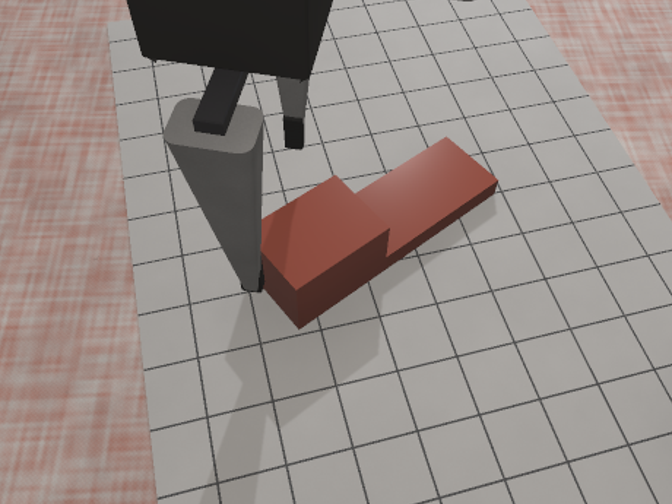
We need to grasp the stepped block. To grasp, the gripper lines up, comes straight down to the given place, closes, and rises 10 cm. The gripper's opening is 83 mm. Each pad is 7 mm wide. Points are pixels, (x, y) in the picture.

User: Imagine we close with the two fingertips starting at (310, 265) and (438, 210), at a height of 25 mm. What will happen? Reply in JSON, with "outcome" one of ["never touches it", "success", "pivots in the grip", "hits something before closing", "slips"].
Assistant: {"outcome": "hits something before closing"}
